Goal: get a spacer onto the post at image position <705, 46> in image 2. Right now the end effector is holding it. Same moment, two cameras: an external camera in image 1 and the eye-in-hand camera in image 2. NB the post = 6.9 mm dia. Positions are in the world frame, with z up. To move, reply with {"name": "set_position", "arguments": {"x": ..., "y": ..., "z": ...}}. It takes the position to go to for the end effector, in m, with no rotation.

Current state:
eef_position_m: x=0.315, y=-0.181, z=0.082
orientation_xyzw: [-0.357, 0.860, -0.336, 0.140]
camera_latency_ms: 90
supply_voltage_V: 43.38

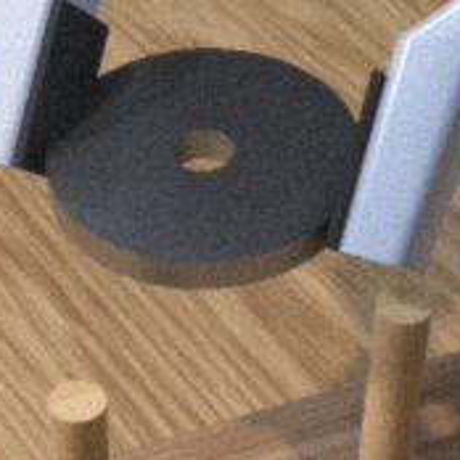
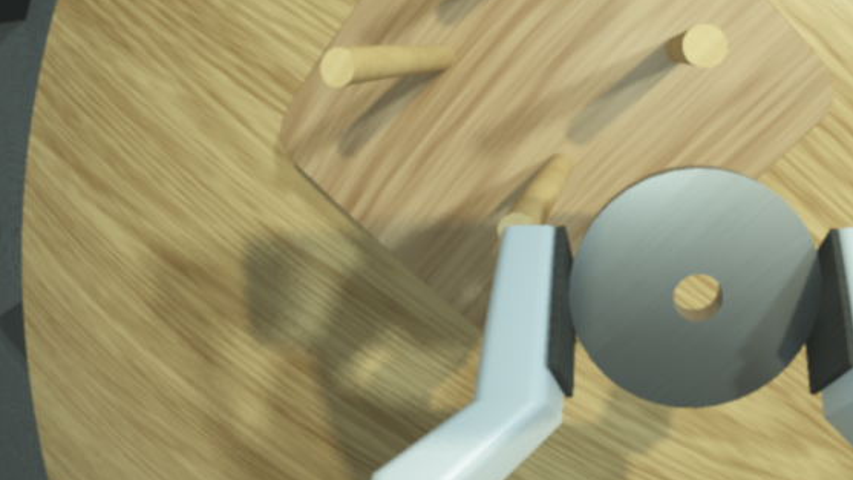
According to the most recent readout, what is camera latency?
90 ms
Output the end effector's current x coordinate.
0.315 m
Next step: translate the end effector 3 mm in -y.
{"name": "set_position", "arguments": {"x": 0.315, "y": -0.184, "z": 0.082}}
